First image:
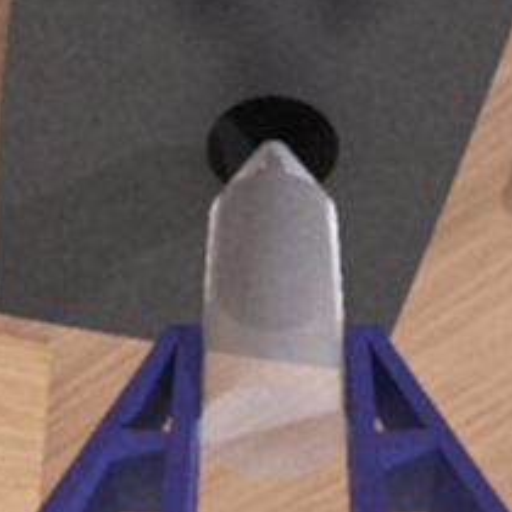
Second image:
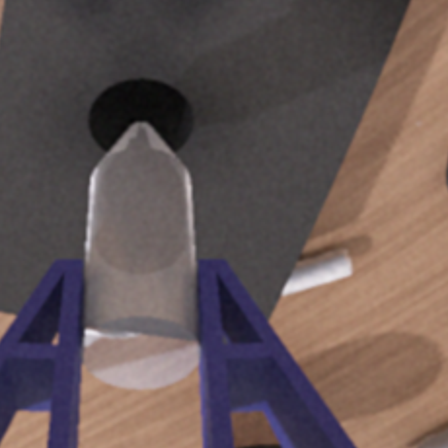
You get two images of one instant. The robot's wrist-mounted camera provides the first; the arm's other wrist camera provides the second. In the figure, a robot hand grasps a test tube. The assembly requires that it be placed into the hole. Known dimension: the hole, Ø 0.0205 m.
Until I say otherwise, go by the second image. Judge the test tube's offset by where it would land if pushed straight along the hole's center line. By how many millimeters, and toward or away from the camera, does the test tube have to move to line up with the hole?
0.9 mm toward the camera.
